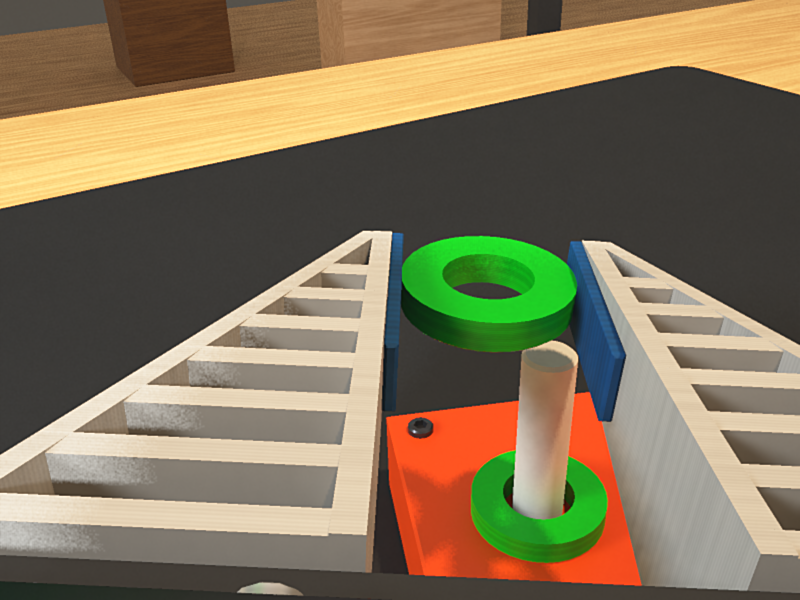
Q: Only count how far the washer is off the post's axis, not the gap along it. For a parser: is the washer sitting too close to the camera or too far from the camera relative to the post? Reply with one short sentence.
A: It is too close to the camera.
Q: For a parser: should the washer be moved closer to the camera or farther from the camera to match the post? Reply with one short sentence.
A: It should be moved farther from the camera.
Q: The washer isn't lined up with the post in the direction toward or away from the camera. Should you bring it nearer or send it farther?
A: Farther
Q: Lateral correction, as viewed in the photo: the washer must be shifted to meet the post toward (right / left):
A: Right
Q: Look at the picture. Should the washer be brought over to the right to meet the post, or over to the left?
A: right
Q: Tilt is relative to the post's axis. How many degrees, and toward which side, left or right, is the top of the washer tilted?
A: 3.0 degrees, right
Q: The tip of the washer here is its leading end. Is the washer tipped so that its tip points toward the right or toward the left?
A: Its tip points toward the left.
